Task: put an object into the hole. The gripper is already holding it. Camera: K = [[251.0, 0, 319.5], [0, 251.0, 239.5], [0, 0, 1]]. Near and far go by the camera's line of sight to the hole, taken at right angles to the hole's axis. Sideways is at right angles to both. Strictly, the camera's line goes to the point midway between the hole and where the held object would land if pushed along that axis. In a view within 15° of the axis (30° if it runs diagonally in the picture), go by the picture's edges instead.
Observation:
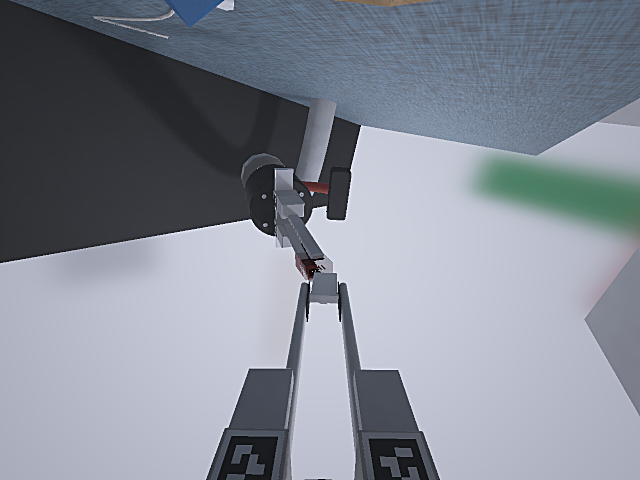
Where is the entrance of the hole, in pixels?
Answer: [319, 271]
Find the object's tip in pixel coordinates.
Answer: [325, 275]
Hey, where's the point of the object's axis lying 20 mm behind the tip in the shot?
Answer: [324, 294]
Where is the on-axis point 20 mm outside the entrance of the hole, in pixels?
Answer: [330, 283]
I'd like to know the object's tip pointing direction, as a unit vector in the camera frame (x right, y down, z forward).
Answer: [0.07, -0.43, 0.90]
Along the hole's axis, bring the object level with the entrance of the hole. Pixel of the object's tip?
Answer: [318, 267]
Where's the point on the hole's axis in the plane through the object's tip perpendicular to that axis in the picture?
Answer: [326, 279]
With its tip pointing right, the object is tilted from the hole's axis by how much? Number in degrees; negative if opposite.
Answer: +24
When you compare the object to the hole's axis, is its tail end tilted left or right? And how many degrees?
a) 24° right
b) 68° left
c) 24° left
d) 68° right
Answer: c
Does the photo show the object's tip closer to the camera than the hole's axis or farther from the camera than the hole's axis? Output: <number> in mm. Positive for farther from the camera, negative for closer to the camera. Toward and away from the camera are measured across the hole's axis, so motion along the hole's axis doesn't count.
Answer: -3.0
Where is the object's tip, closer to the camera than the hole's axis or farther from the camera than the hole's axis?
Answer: Closer
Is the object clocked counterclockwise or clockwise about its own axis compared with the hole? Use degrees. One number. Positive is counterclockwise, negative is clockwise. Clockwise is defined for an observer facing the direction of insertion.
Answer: +1
